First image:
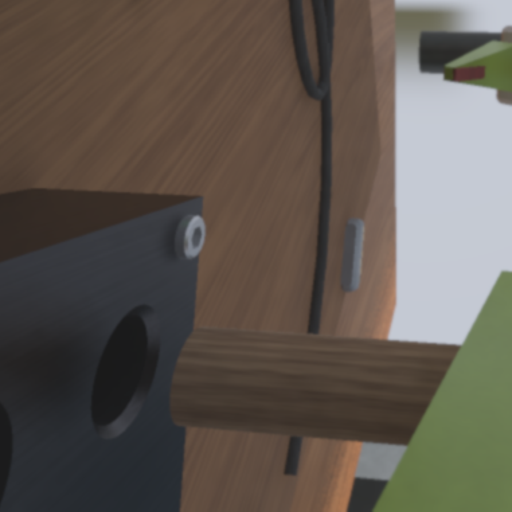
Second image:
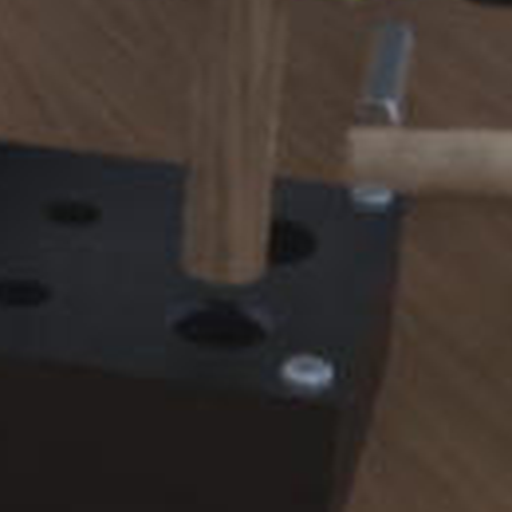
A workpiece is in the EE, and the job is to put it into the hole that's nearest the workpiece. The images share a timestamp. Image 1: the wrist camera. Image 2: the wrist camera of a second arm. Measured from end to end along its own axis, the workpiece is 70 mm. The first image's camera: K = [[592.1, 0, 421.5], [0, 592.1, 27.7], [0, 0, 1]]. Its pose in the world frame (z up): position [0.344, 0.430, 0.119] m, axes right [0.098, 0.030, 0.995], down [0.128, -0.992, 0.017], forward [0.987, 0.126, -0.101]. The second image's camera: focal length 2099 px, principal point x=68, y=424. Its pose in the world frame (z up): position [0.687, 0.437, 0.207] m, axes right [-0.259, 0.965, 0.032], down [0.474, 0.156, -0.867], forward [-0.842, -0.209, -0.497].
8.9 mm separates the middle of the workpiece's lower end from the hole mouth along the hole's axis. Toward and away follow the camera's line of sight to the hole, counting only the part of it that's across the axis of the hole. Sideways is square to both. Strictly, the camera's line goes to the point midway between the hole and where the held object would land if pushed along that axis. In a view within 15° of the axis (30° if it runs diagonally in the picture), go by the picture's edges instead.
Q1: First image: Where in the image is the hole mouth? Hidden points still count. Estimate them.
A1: x=129, y=368
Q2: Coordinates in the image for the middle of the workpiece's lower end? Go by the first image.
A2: x=192, y=374
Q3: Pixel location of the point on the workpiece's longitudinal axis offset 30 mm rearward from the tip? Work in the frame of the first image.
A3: x=415, y=392
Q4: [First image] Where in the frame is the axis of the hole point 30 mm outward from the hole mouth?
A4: x=347, y=385
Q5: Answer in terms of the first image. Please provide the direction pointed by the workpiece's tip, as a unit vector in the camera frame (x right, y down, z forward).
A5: [-0.99, -0.02, 0.10]
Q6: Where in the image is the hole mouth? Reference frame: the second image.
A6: x=219, y=322
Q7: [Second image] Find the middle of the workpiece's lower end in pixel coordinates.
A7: x=223, y=265
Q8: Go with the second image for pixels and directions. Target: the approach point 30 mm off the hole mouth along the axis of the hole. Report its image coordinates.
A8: x=234, y=123
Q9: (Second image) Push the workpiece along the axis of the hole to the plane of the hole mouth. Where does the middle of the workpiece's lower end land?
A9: x=219, y=322
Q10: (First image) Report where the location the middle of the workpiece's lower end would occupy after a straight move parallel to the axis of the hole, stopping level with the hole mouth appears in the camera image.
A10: x=129, y=369
